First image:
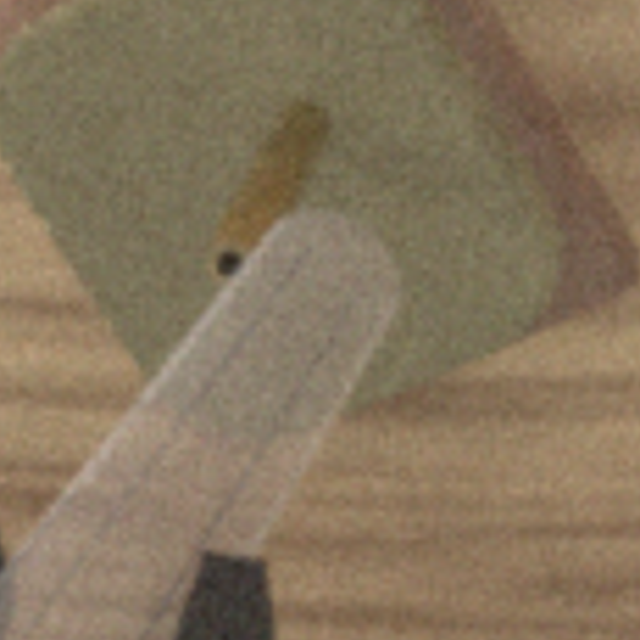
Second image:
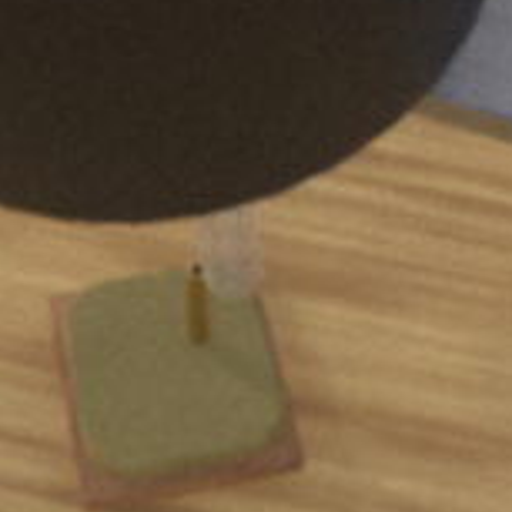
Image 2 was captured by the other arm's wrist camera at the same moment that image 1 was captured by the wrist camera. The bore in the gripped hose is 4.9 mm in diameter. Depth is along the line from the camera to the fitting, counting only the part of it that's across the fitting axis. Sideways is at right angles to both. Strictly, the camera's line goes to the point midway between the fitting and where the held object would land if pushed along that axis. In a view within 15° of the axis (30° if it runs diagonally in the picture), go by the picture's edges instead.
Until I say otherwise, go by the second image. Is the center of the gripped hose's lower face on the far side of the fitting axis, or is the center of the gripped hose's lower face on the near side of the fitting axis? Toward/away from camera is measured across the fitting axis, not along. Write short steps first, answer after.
The second image: leading end at (234, 276), fitting at (196, 269)
The first image: leading end at (329, 274), fitting at (231, 265)
Let g be the gap along the axis, d the offset away from the second image's camera, and s the offset to the right in the second image
s ≈ 6.8 mm
In the second image it looks -1.4 mm out along the axis: 0.51 g + 0.86 d - 0.03 s = -1.4
In the first image it looks -2.6 mm out along the axis: 0.51 g - 0.62 d - 0.6 s = -2.6
Solving: g = 0.7 mm, d = -1.8 mm
Answer: Near side
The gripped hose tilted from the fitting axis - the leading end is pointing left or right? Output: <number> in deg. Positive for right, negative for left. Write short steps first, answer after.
Leading end at (234, 276)
10 mm back along its center line: (229, 245)
If it were straight, that would be at (235, 247)
The difference has a component of 5.7 px left
At about 5.76 px/mm, that's 5.7 / 5.76 = 1.0 mm
Its rear end leans asin(1.0 / 10) = 6° that way, so its leading end points right
Answer: 6
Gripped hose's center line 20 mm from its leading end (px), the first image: (233, 418)
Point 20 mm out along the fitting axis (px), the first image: (155, 410)
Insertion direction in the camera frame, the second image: [-0.01, 0.47, 0.88]
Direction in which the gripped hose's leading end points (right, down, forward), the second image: [0.09, 0.50, 0.86]
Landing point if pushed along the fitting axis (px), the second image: (234, 278)
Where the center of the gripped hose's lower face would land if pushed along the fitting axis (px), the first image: (331, 270)
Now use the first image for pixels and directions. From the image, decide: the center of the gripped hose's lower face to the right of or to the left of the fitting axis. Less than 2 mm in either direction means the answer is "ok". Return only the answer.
Right
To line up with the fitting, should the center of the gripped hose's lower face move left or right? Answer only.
Left
